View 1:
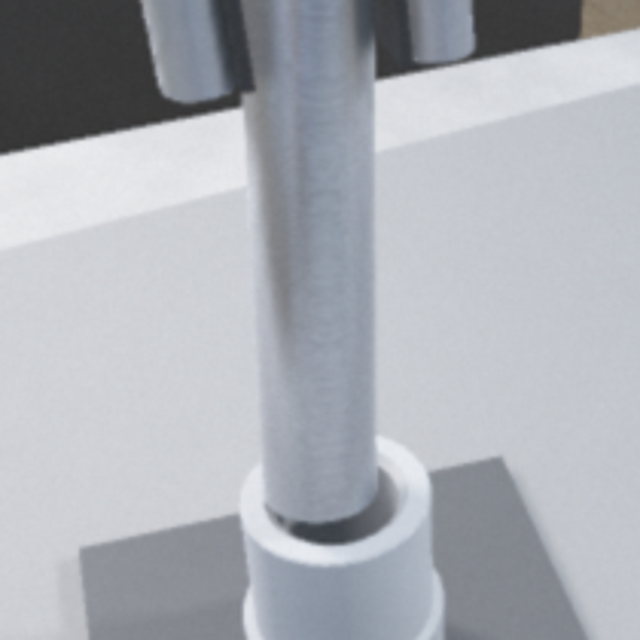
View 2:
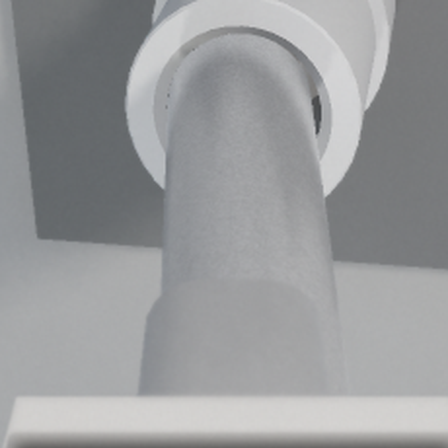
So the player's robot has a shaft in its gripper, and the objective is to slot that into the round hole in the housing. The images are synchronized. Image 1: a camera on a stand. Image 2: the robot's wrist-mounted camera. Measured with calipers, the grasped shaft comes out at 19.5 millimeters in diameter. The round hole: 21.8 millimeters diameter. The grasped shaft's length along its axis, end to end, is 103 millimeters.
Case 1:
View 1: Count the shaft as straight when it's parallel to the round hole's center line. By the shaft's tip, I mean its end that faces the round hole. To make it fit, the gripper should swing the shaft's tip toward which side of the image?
Right
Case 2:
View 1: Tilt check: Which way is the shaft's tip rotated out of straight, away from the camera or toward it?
The tip is rotated 10° toward the camera.
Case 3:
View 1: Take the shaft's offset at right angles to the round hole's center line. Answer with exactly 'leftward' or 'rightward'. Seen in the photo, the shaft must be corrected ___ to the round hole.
rightward
